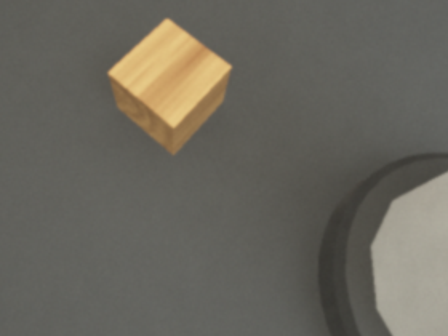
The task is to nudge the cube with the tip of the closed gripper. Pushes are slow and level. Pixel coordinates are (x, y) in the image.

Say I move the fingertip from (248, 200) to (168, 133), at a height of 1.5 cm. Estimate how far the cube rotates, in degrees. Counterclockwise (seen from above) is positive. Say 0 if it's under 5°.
-21
